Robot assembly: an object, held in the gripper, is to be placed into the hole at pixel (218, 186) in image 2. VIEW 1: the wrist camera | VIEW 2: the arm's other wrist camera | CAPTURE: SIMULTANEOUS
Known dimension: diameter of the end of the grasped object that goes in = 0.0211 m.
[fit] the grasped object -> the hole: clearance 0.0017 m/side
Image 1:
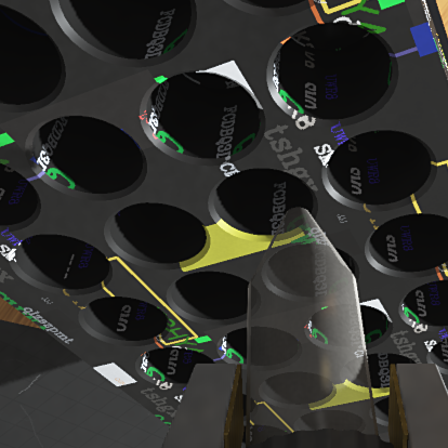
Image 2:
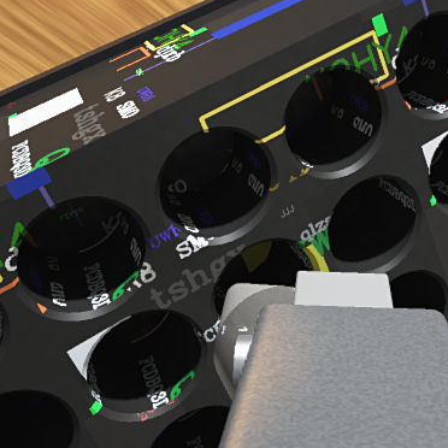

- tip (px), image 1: (297, 215)
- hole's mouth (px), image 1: (379, 173)
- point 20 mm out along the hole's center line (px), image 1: (388, 241)
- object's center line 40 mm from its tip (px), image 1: (309, 396)
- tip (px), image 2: (238, 295)
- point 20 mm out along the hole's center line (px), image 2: (249, 224)
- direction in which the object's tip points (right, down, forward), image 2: [-0.44, -0.17, 0.88]
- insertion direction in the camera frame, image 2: [-0.44, -0.23, 0.87]
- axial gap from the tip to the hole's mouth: 12.5 mm
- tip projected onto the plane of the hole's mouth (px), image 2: (220, 267)
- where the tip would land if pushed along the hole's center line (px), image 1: (297, 174)
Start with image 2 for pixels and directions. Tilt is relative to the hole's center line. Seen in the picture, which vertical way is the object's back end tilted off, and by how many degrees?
Up, 4°
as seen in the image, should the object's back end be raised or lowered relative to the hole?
it should be lowered.
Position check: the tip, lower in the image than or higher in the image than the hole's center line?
lower
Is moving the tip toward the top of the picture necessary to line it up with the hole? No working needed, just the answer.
yes
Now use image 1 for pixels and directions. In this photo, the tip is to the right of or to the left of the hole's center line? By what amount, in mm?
left, 19.0 mm
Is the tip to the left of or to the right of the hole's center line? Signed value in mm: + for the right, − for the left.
-19.0
